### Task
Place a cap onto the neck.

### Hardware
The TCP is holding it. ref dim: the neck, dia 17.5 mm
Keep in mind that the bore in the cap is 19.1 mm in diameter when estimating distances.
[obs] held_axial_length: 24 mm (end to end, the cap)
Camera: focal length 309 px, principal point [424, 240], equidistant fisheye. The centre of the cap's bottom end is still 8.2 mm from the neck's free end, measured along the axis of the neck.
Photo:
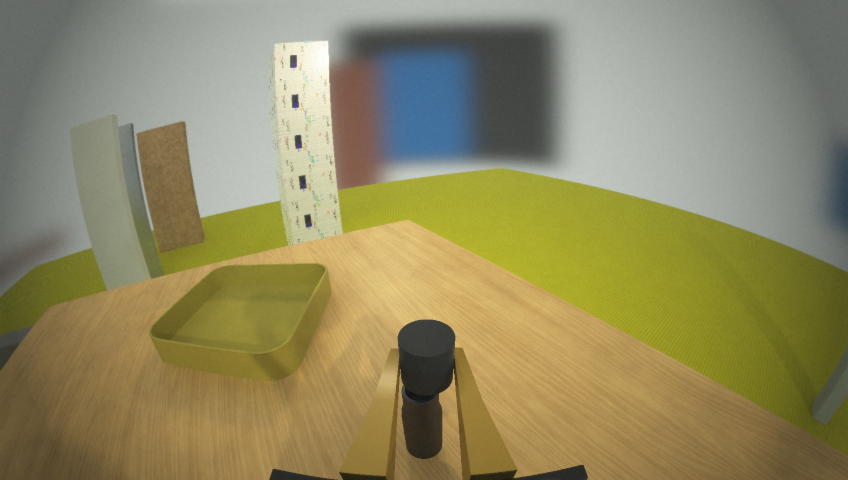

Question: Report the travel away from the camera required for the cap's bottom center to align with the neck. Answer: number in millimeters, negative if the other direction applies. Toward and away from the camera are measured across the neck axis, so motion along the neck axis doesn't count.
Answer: -0.7
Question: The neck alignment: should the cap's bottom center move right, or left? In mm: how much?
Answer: left, 3.5 mm
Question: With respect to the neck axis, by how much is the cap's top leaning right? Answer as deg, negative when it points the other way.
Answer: 1
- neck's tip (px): [420, 389]
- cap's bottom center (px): [427, 376]
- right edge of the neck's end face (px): [438, 388]
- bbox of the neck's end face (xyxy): [401, 376, 438, 403]
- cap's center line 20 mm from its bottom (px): [426, 344]
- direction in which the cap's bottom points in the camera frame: [0.01, 0.92, 0.39]
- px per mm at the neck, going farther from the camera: 1.6
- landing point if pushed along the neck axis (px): [427, 387]
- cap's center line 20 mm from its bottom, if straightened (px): [425, 343]
